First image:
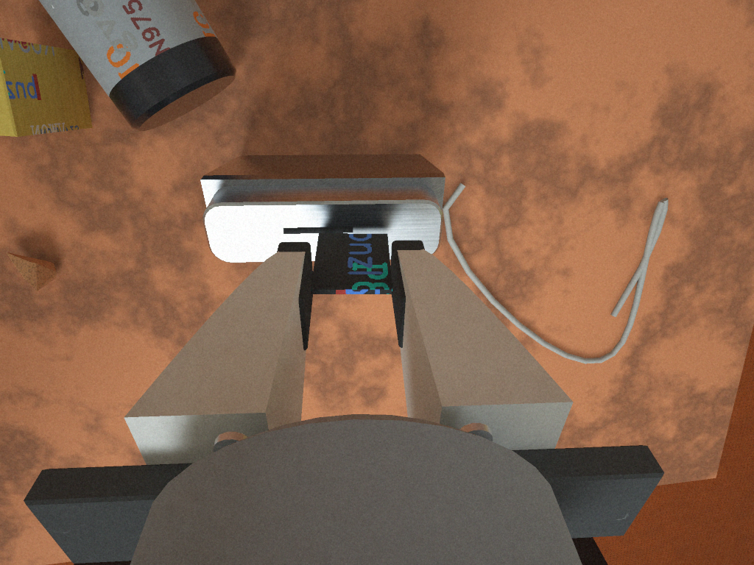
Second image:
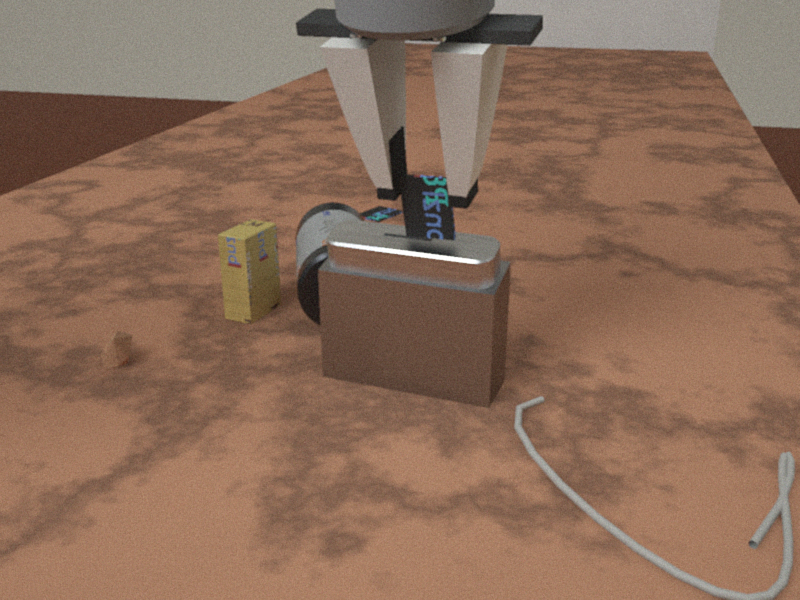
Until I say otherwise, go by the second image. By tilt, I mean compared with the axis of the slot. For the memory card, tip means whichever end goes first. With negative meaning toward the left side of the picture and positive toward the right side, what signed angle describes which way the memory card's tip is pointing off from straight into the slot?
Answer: +2°
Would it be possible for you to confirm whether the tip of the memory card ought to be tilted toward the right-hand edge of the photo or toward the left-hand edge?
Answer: It ought to be tilted toward the left-hand edge.
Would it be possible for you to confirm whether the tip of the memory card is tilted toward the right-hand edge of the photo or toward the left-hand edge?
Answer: It is tilted toward the right-hand edge.
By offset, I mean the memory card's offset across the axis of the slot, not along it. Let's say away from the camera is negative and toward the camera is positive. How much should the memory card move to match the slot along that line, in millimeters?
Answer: -5.6 mm
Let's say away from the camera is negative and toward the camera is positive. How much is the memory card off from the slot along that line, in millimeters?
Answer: +5.6 mm
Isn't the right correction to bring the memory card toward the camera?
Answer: No
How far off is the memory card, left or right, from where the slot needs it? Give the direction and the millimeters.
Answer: 11.0 mm right
